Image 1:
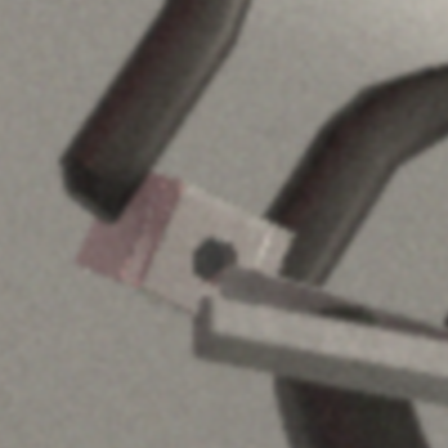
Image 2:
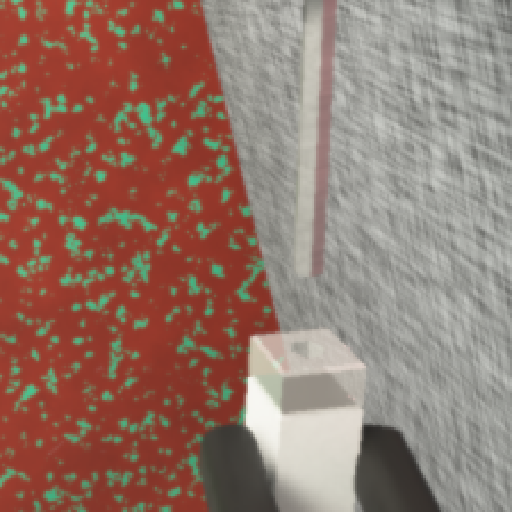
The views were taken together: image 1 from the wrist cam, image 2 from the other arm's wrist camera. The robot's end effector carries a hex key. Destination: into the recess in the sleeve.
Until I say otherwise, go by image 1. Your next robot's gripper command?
Turn the hex key 15° clockwise, as seen from its rear end. Move the hex key 1 mm up in the image. Then guide it straight in.

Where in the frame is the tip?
(238, 287)

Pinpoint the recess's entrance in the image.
(215, 261)

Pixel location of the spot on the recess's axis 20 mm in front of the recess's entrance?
(291, 285)

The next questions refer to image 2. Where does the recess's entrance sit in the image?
(307, 348)

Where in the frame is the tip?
(308, 271)

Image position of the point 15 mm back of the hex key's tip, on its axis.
(313, 142)

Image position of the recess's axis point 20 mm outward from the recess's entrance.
(319, 180)

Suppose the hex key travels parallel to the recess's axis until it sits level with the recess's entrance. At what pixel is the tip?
(302, 343)

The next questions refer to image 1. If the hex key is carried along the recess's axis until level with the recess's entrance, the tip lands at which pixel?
(207, 276)

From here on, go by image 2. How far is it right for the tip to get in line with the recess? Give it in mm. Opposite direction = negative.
1
